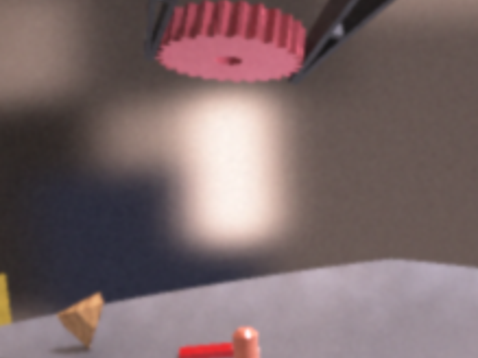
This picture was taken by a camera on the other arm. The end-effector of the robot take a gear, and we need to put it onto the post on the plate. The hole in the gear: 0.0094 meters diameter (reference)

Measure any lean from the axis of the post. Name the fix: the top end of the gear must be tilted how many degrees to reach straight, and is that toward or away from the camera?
6.5 degrees toward the camera
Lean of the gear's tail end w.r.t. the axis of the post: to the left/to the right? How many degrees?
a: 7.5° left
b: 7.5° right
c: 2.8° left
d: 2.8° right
b
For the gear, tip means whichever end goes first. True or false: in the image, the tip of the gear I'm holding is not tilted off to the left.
False
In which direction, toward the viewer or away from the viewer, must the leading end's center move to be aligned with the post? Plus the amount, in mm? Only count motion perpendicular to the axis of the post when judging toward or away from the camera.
Can't tell exactly from this view: probably between 10.0 mm toward and 6.0 mm away. I'd look again from closer, or from another side.
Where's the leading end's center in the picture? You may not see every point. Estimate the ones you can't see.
(228, 60)
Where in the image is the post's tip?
(244, 328)
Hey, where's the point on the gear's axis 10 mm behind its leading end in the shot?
(231, 34)
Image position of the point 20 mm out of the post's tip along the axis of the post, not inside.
(240, 272)
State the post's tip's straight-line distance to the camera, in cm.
21.7 cm
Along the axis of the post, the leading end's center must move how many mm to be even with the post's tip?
94.2 mm
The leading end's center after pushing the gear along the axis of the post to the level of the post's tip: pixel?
(242, 328)
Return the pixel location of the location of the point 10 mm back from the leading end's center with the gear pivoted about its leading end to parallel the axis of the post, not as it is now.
(227, 33)
